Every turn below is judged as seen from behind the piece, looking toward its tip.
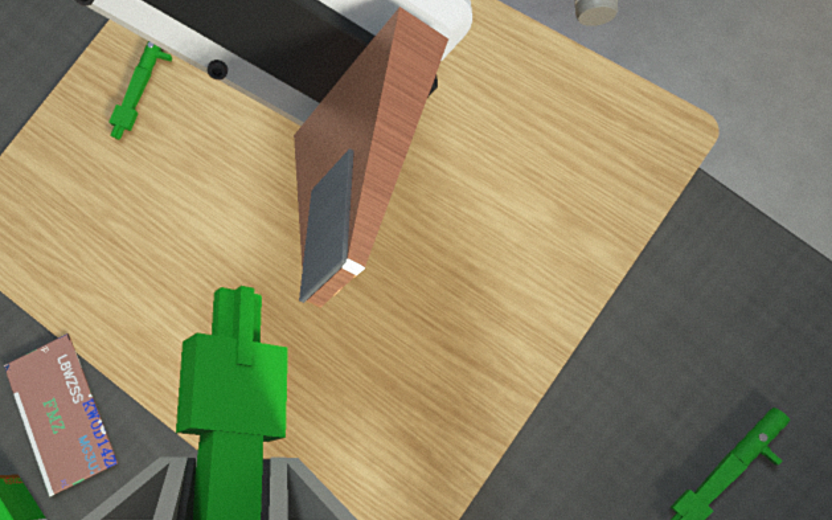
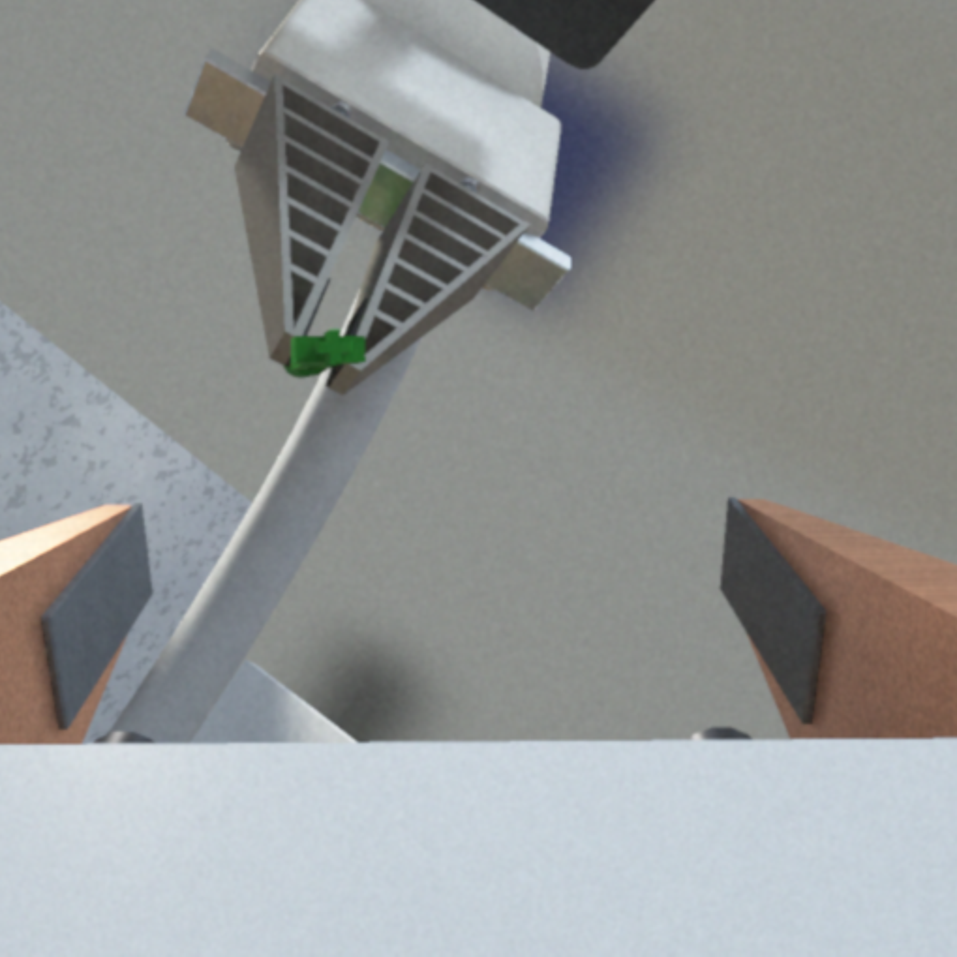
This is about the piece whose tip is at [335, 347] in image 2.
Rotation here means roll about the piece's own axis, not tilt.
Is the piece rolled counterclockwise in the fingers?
No
